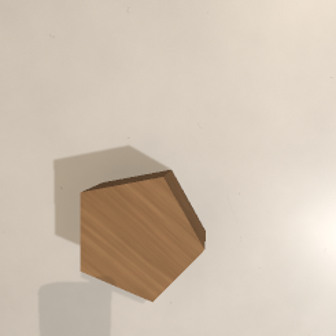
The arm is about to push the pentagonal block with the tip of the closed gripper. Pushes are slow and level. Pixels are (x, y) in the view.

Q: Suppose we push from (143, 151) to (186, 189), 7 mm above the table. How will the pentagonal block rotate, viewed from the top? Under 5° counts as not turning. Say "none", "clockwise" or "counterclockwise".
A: clockwise
